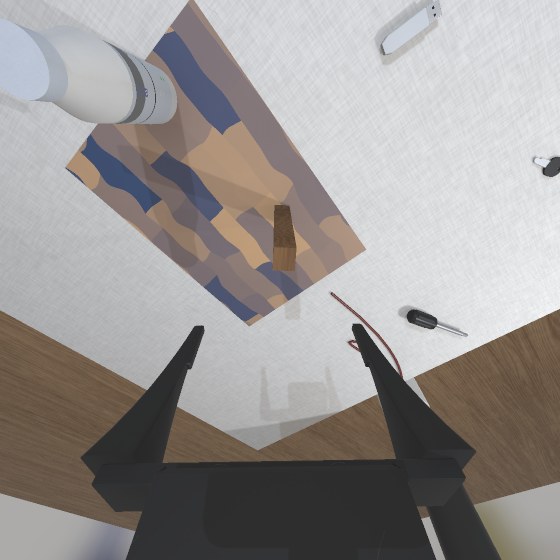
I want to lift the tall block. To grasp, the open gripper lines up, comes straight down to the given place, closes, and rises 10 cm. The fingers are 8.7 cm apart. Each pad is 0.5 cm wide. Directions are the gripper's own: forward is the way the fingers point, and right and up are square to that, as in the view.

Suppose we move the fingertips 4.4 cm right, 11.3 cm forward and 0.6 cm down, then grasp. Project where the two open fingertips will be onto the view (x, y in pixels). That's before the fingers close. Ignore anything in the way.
(278, 253) and (366, 252)

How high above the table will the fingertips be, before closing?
9.0 cm

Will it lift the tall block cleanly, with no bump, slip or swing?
No.

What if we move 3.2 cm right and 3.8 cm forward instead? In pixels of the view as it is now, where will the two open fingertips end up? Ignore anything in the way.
(261, 291) and (382, 290)

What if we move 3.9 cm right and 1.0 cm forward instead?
(270, 315) and (409, 314)

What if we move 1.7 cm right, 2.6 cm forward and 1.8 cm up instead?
(236, 278) and (372, 276)

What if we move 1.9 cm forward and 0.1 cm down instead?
(210, 309) and (343, 307)
